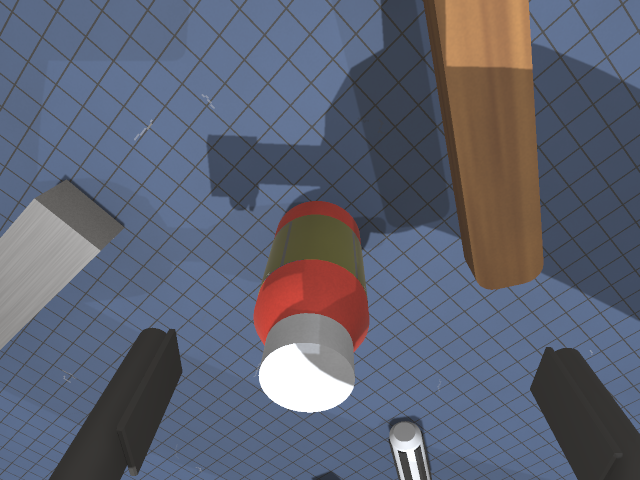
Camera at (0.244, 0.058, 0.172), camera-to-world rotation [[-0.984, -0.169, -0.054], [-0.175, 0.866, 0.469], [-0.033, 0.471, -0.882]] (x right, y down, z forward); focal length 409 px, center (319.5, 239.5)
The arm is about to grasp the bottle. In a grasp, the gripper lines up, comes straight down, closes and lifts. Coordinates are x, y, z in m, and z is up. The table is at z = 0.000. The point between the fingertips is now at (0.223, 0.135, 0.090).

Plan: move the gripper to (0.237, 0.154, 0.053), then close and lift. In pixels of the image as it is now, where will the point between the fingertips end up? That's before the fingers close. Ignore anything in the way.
(302, 318)

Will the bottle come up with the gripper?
Yes.

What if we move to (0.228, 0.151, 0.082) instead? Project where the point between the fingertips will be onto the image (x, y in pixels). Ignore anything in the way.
(329, 376)

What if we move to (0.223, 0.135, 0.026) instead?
(349, 245)

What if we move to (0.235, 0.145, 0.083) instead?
(306, 360)

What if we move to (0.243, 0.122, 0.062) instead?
(299, 255)
